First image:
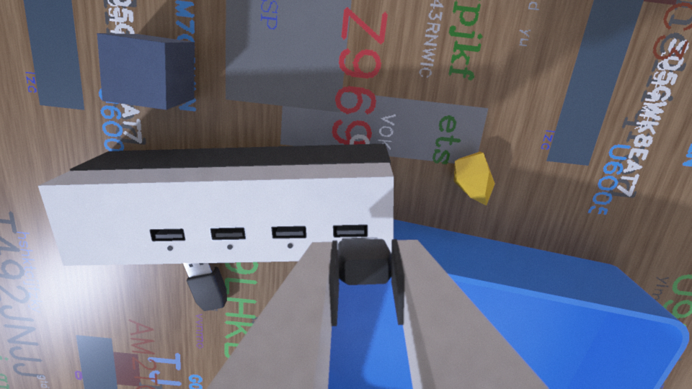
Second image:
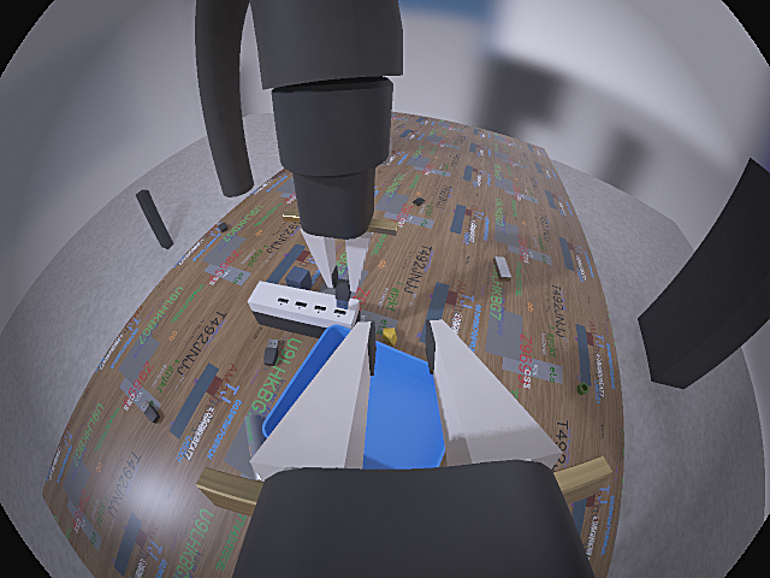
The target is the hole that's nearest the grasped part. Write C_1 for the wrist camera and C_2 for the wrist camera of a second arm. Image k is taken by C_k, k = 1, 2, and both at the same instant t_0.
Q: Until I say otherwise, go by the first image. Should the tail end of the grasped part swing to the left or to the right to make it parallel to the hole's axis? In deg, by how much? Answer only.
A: Left, 2°
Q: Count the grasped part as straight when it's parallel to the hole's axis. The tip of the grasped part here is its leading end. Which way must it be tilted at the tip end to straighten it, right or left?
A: right
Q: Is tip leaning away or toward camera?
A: away
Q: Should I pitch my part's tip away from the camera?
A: No.
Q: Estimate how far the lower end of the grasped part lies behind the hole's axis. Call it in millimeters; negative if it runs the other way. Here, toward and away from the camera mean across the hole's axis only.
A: 0.2
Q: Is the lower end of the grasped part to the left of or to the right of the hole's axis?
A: Right
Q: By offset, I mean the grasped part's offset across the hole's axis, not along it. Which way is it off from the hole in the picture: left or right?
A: Right
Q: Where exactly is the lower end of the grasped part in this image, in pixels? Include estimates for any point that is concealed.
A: [359, 244]
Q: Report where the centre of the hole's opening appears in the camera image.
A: [350, 231]
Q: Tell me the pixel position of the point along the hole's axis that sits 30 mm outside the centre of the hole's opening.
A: [350, 277]
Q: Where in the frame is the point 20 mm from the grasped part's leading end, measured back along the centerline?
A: [363, 260]
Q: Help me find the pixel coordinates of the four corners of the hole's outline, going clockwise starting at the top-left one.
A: [332, 225], [367, 224], [368, 236], [333, 237]
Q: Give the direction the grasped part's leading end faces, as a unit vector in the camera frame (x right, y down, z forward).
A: [-0.02, -0.11, 0.99]
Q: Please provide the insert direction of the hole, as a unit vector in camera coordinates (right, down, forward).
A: [0.02, -0.36, 0.93]
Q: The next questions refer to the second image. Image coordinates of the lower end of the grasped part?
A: [342, 307]
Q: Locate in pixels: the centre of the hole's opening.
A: [340, 312]
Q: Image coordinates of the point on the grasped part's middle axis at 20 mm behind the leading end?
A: [343, 291]
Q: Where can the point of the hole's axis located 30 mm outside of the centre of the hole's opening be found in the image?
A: [337, 293]
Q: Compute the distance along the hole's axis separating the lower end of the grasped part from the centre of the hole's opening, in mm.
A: 9.5 mm
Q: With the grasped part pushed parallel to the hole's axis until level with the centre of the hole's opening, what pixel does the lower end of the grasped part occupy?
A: [342, 312]
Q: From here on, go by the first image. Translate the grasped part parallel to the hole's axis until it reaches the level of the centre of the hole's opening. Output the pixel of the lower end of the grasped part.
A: [359, 231]
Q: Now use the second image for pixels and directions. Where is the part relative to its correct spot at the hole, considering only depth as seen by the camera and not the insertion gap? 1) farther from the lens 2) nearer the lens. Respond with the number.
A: 2
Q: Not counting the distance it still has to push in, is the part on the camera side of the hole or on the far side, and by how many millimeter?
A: On the camera side, 1.4 mm.
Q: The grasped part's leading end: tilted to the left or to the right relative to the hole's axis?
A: Left
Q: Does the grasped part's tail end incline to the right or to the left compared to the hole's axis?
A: Right
